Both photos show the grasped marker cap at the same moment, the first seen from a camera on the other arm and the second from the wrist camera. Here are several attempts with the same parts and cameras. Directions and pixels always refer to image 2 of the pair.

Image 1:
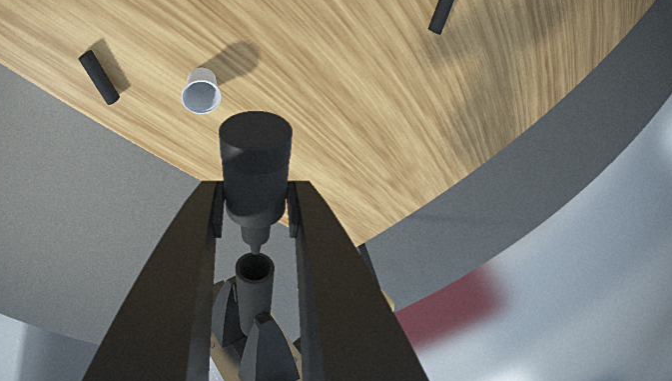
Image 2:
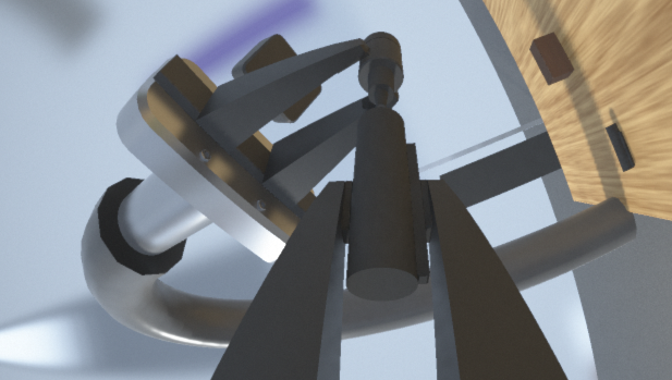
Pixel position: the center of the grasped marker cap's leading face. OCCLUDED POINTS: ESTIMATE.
(381, 126)
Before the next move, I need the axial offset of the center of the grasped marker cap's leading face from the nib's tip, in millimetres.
9.4

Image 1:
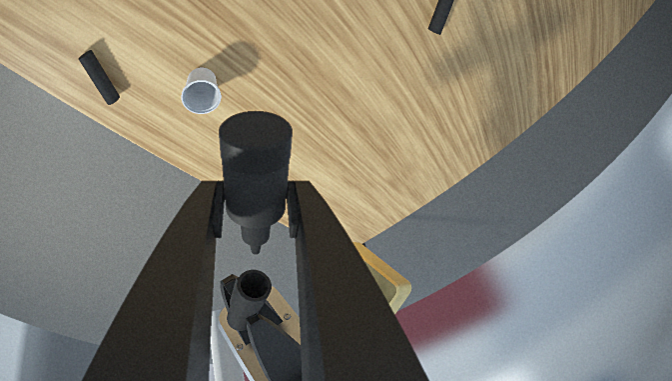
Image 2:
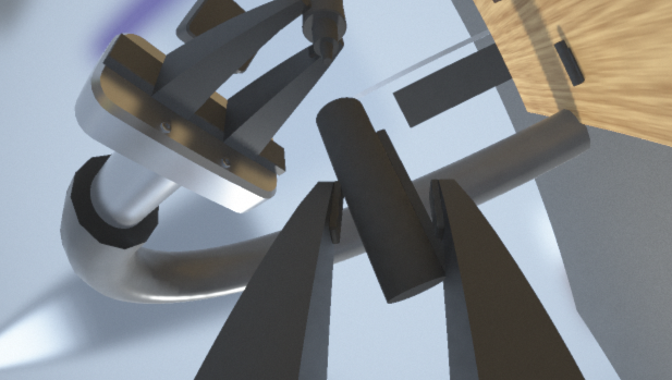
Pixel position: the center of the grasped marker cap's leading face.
(339, 114)
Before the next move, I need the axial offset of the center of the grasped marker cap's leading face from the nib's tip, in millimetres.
25.3
